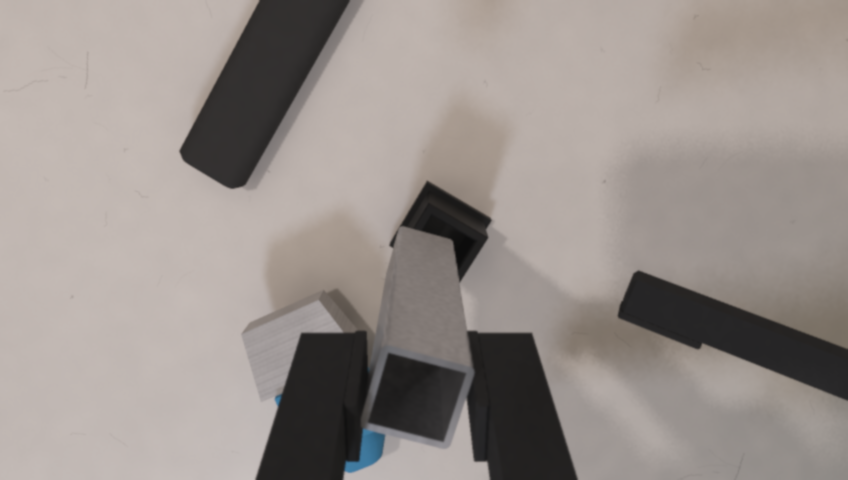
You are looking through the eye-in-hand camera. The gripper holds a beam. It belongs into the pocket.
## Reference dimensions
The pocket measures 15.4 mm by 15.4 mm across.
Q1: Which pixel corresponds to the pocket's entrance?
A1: (440, 249)
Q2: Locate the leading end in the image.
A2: (419, 258)
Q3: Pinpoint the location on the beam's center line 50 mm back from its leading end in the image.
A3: (417, 331)
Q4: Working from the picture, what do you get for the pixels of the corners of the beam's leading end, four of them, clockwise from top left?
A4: (399, 225), (453, 240), (438, 291), (385, 277)
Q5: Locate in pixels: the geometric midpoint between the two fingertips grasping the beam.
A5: (416, 356)
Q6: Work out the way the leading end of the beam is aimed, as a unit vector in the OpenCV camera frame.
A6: [0.01, -0.25, 0.97]
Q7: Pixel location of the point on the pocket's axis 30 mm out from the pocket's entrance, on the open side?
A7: (442, 279)
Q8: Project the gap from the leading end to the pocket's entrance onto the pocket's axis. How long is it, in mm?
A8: 26.2 mm
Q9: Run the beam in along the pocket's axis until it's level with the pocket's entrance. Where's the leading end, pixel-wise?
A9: (420, 235)
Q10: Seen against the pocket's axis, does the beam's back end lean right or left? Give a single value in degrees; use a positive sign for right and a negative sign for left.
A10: 1
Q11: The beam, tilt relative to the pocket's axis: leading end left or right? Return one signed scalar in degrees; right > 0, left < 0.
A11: -1
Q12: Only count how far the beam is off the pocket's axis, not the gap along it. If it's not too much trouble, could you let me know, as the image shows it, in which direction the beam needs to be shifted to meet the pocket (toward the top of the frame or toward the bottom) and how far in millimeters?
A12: Toward the bottom of the frame, 4.5 mm
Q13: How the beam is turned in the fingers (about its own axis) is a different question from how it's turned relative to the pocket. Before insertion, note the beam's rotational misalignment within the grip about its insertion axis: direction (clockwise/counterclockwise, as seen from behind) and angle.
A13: Clockwise, 16°
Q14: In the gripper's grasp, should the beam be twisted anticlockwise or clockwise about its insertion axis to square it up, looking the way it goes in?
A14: Anticlockwise
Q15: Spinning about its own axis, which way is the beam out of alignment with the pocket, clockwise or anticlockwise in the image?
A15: It's out anticlockwise.
